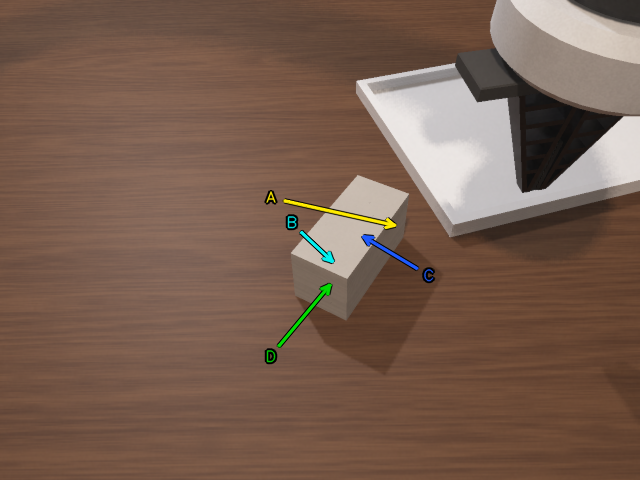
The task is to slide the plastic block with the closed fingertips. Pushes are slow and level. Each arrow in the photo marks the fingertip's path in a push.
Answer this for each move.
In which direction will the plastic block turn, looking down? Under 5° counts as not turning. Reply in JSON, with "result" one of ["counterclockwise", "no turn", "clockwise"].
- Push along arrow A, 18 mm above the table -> {"result": "clockwise"}
